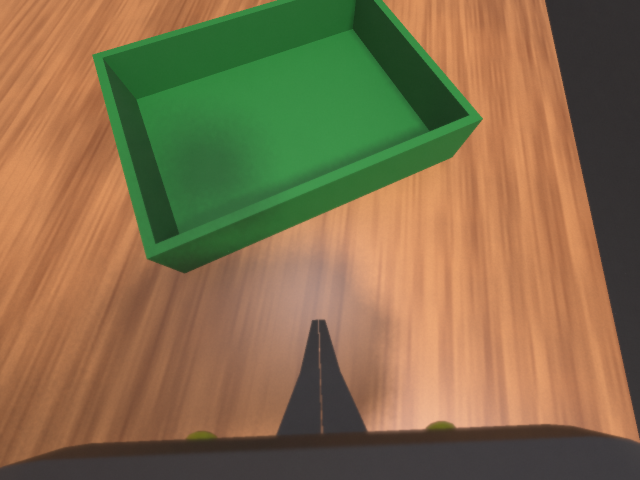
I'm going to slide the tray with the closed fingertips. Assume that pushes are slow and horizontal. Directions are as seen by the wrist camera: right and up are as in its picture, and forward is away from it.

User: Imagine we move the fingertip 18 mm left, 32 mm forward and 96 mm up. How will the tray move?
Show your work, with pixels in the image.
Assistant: The push goes from (318, 323) to (283, 107).
In the image, it goes mostly up.
The center of mass is at (283, 116). Projected to the push's height, it's at (282, 109).
The push's line passes through the center of mass.
Pushing up, through the center of mass, slides it with almost no turn.
Answer: It slides along with almost no turn.

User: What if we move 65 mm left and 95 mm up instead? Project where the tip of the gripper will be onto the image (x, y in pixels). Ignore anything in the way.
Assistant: (141, 64)

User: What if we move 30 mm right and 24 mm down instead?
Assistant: (399, 388)

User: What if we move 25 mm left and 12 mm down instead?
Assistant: (251, 355)

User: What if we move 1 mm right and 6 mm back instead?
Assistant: (321, 328)
